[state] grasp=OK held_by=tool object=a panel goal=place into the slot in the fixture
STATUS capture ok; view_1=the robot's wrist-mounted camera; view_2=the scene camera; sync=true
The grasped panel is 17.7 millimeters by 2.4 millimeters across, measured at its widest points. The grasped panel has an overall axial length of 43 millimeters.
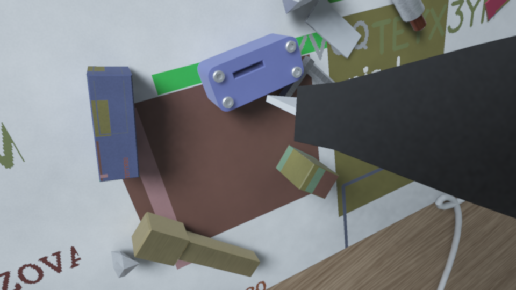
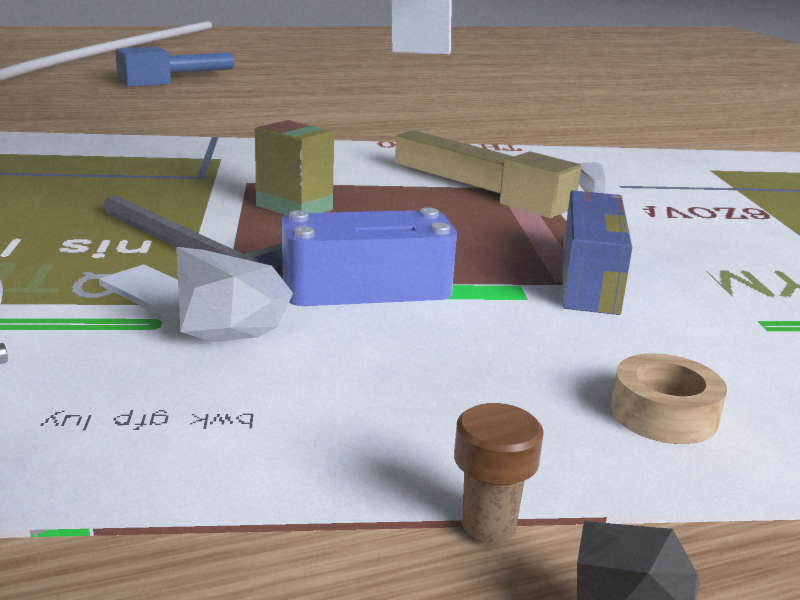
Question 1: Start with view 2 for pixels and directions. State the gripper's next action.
Swing the panel's back end 3° to the right, pivoting on its leading end. Roll it 28° anticlockwise, as seen from its back end. Move the panel 8.3 mm to the left and 1.1 mm nearer to the camera. Then slide it straight in.
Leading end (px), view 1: [285, 99]
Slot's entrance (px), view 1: [249, 69]
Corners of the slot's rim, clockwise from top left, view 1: [233, 73], [263, 60], [264, 66], [235, 78]
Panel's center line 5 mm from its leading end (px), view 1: [292, 102]
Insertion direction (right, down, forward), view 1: [-0.42, -0.36, 0.84]
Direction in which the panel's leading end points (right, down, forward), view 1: [-0.47, -0.34, 0.82]
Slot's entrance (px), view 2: [385, 229]
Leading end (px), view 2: [421, 52]
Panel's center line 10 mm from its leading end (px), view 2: [421, 18]
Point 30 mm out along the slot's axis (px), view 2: [390, 139]
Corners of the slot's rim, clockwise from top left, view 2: [357, 228], [412, 226], [414, 230], [359, 231]
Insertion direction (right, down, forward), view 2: [-0.05, 0.91, 0.42]
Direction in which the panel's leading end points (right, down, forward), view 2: [0.01, 0.91, 0.42]
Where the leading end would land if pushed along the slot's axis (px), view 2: [411, 229]
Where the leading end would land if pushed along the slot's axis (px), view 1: [235, 73]
